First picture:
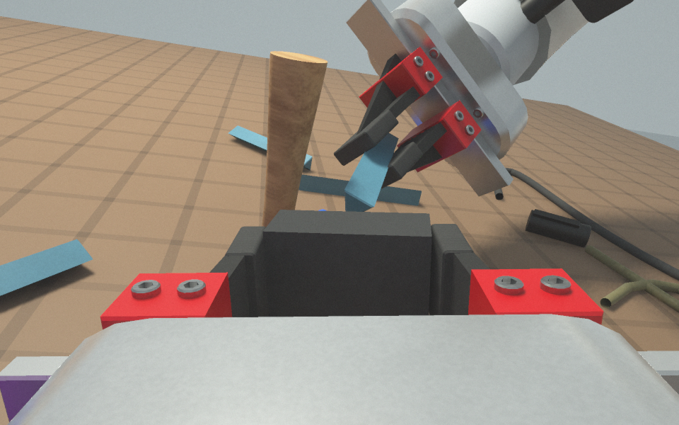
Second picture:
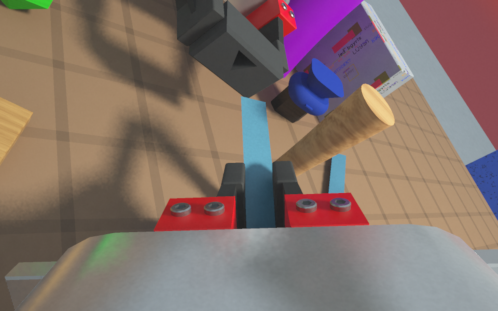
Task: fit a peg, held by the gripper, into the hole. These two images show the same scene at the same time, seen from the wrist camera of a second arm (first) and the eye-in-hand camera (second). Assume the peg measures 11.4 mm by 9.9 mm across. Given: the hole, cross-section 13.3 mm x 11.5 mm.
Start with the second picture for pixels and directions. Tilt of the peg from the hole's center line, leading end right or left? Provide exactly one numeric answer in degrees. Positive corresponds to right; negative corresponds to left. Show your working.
Leading end at (250, 103)
50 mm back along its center line: (257, 197)
If it were straight, that would be at (252, 206)
The difference has a component of 4.1 px right
At about 2.76 px/mm, that's 4.1 / 2.76 = 1.5 mm
Its rear end leans asin(1.5 / 50) = 2° that way, so its leading end points left
Answer: -2
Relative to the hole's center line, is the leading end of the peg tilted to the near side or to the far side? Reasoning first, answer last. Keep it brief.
If it were straight, the peg would be seen about 48° from end-on
It's seen about 42° from end-on
Its rear end leans 48 - 42 = 6° to the near side, so its leading end points to the far side
Answer: far side
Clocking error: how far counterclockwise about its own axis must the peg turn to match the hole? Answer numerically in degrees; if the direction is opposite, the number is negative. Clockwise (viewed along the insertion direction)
-30
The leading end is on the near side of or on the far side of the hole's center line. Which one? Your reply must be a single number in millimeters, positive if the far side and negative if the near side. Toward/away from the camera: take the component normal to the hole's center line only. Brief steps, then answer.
The second picture: leading end at (250, 103), hole at (242, 62)
The first picture: leading end at (354, 206), hole at (359, 237)
Let g be the gap along the axis, d the offset away from the second picture's camera, and s the offset to the right in the second picture
s ≈ 3.8 mm
In the second picture it looks 17.9 mm out along the axis: 0.67 g + 0.74 d - 0.01 s = 17.9
In the first picture it looks 9.5 mm out along the axis: 0.37 g - 0.76 d + 0.53 s = 9.5
Solving: g = 24.5 mm, d = 2.1 mm
Answer: 2.1
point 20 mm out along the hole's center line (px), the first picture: (365, 215)
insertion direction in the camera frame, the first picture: [-0.14, 0.31, -0.94]
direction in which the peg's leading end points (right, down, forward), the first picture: [-0.20, 0.40, -0.89]
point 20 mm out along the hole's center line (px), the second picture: (242, 93)
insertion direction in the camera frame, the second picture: [-0.01, -0.83, 0.55]
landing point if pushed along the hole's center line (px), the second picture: (250, 65)
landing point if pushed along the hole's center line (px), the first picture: (345, 232)
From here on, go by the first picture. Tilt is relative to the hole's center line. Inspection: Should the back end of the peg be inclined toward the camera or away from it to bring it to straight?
The back end should be inclined 7° away from the camera.
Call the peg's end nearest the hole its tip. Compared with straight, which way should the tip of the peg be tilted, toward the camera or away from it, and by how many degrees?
Toward the camera, 7°
